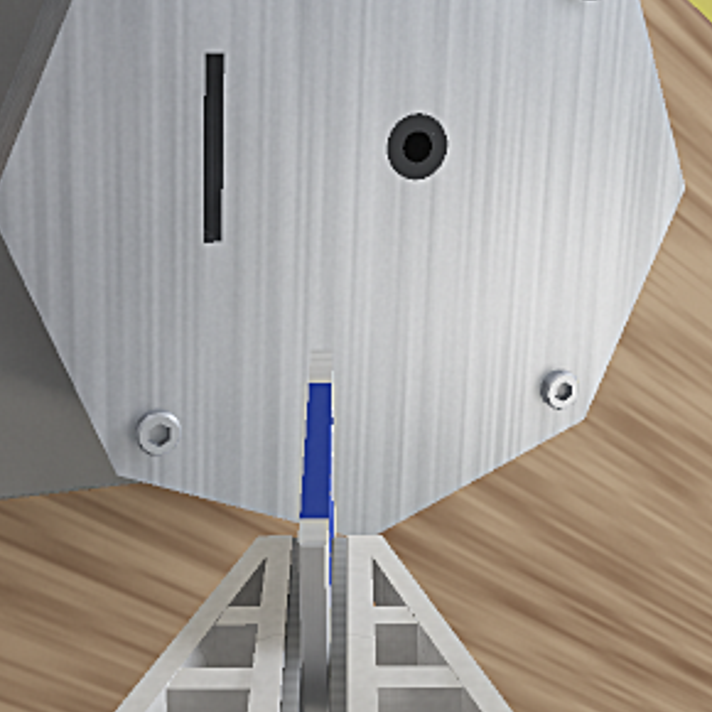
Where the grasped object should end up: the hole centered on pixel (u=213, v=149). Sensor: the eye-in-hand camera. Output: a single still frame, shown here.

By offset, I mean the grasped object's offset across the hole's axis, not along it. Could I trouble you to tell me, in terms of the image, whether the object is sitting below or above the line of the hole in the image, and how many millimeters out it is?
Below, 26.5 mm

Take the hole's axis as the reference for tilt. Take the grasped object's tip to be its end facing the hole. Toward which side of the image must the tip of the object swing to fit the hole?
Left

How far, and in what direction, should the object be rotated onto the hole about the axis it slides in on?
4 degrees clockwise

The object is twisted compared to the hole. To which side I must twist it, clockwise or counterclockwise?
Clockwise

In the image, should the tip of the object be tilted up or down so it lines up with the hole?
down

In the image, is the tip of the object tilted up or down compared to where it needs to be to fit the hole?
up
